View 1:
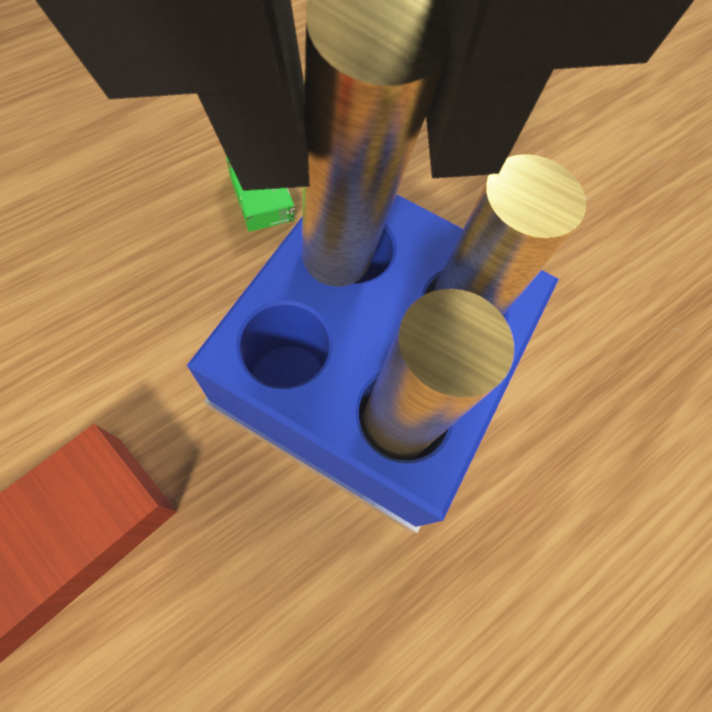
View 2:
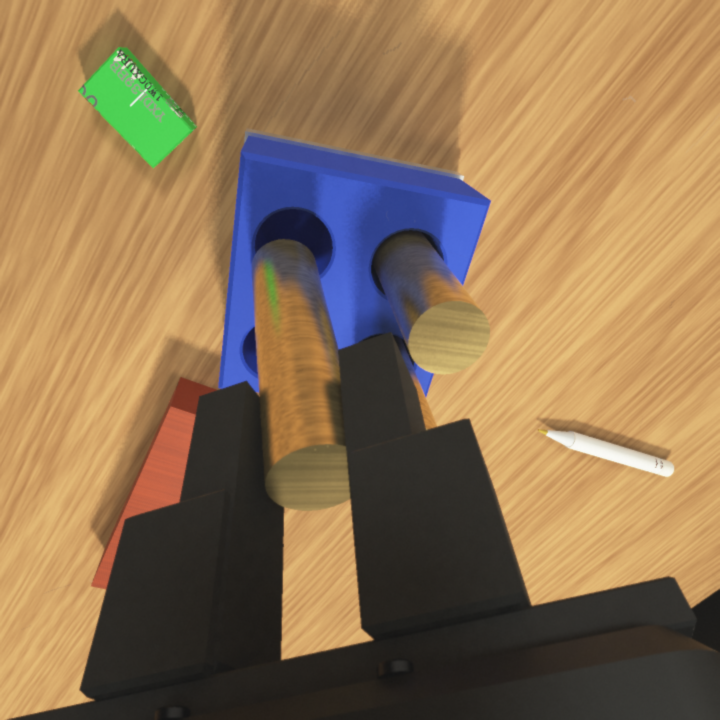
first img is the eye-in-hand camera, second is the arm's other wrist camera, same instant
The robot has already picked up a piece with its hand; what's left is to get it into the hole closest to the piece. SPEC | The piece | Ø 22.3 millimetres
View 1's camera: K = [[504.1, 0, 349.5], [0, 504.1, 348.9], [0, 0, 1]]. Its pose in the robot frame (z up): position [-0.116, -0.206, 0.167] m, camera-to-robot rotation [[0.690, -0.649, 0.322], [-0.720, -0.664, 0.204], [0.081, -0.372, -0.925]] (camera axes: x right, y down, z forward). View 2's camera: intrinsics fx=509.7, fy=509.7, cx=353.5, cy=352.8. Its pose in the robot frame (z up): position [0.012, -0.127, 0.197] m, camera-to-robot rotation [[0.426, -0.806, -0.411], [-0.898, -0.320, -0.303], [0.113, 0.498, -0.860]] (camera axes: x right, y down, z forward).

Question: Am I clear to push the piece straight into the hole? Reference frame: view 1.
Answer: Not yet. Swing the piece's back end 2.2° left and 10.0° to the far side, pivoting on its tip. Shift the piece 5.0 mm right and 5.3 mm to the far side. Then guide it straight in.
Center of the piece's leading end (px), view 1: (336, 253)
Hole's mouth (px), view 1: (353, 245)
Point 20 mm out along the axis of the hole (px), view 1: (359, 206)
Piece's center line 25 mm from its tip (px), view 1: (343, 217)
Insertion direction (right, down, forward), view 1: [-0.08, 0.37, 0.92]
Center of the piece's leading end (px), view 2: (284, 268)
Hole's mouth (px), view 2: (294, 248)
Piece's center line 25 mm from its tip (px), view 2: (290, 309)
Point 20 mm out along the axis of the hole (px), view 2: (294, 269)
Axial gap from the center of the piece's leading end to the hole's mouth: 2.1 mm
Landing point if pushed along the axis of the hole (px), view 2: (284, 266)
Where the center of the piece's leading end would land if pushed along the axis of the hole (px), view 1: (336, 257)
